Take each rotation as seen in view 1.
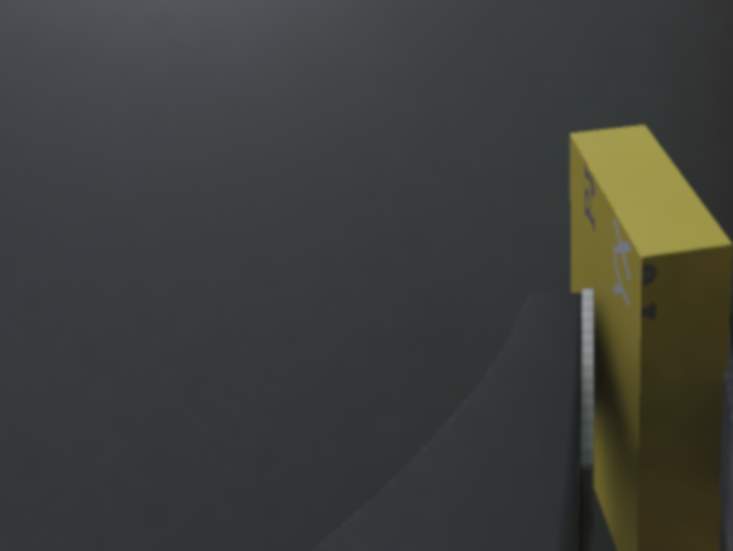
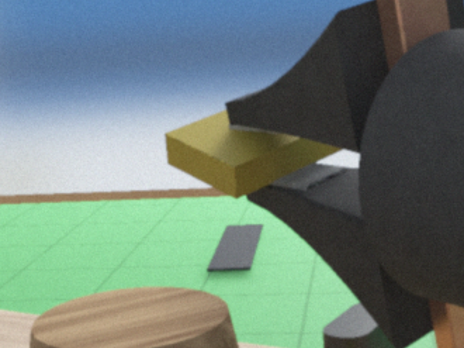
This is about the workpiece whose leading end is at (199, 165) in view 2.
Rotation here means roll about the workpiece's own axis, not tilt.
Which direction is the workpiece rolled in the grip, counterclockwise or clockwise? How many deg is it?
Counterclockwise, 15°

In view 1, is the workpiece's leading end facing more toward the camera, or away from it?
Away
